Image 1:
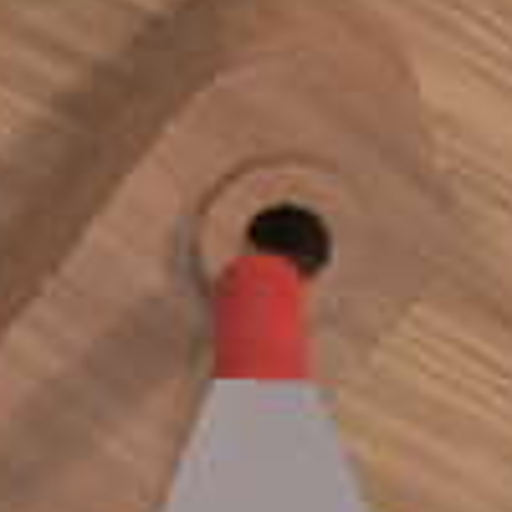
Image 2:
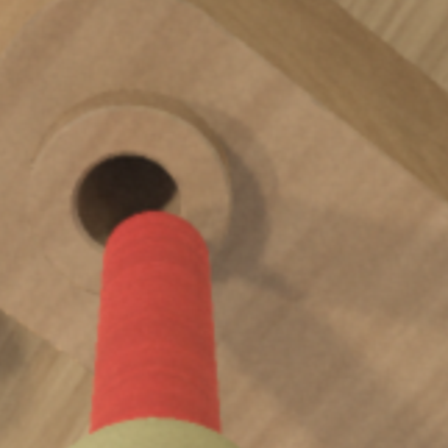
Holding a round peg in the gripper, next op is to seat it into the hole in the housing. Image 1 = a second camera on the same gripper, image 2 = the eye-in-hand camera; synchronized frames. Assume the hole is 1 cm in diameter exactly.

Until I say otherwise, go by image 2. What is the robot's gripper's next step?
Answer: Shift the round peg 3 mm left and 3 mm toward the camera. Then slide it straight in.
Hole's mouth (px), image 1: (285, 248)
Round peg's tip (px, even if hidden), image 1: (259, 290)
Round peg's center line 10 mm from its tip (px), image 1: (259, 327)
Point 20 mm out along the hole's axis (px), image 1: (288, 319)
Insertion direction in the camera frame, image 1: [0.00, -0.53, 0.85]
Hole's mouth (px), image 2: (128, 206)
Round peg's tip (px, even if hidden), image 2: (156, 258)
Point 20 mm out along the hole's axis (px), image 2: (123, 284)
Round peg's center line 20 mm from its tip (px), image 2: (155, 345)
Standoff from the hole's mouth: 6 mm
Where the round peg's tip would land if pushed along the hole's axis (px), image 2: (156, 235)
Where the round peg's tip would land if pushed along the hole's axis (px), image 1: (259, 269)

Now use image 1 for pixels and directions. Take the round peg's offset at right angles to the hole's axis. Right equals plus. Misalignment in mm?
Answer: -3 mm
